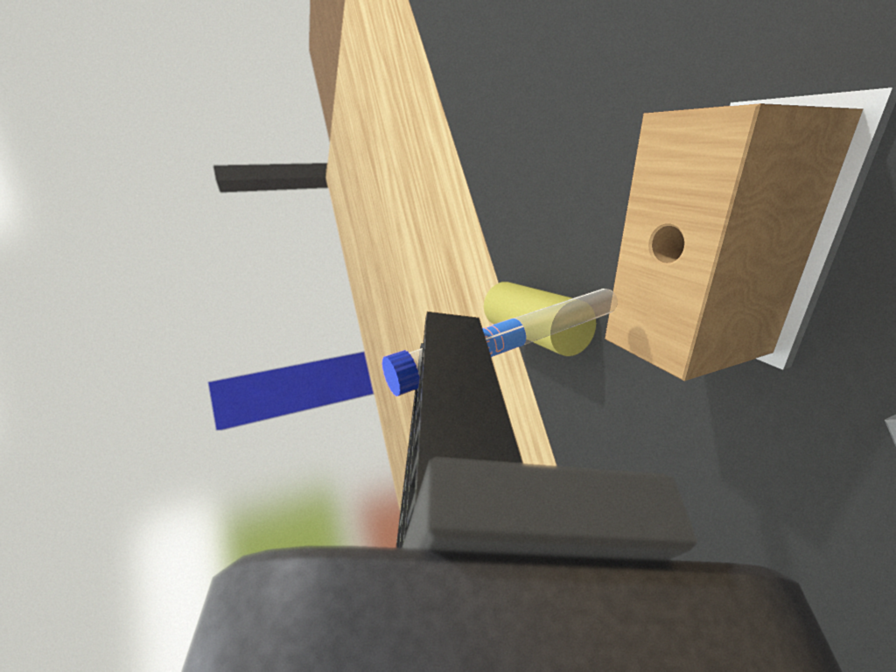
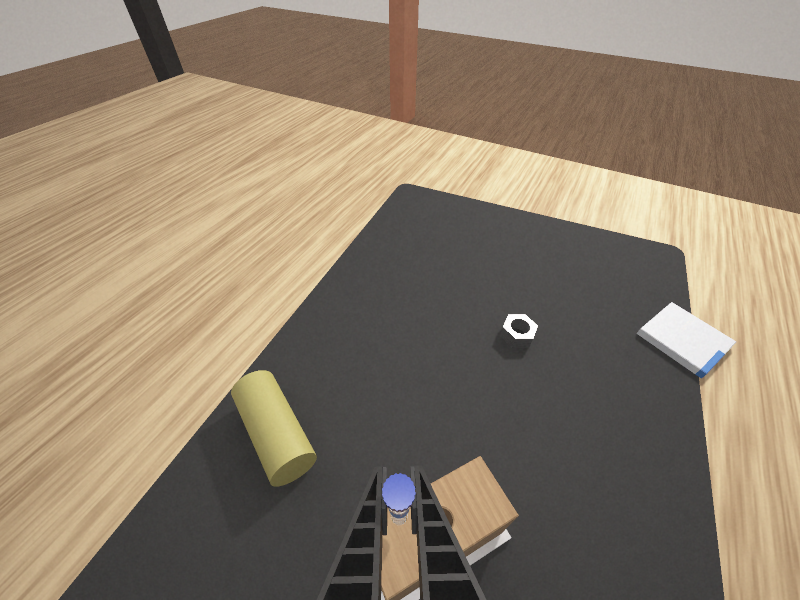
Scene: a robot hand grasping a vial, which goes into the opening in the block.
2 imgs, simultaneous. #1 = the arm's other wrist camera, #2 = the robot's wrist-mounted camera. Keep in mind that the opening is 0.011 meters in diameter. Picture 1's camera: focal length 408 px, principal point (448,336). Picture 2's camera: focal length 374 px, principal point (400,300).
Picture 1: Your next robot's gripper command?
Tilt the vial's tail end 6 deg toward the top of the picture and 5 deg further from the camera, pivoting on its leading end. Shift the vial 14 mm toward the top of the picture and 16 mm nearer to the camera. Then guide it straight in.
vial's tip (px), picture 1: (608,300)
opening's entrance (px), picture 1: (665,244)
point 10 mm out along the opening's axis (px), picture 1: (641,248)
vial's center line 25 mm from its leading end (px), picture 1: (551,320)
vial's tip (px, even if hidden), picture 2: (399,515)
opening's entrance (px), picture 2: (442,519)
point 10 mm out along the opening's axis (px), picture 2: (443,514)
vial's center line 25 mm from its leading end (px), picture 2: (399,509)
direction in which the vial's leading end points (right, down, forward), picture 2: [0.00, 0.57, 0.82]
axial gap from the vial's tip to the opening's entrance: 9 mm
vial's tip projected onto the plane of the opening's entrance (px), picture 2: (399,520)
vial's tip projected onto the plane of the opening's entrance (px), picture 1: (629,296)
